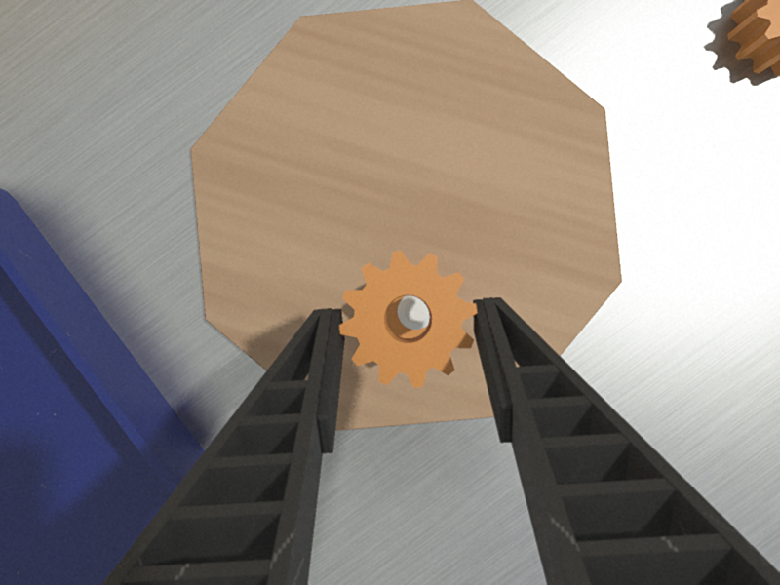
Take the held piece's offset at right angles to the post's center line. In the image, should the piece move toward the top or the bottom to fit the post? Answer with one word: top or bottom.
top
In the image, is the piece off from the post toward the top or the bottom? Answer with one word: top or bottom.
bottom
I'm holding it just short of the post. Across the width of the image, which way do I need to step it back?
To the right.
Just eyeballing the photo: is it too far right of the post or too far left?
It's too far left.
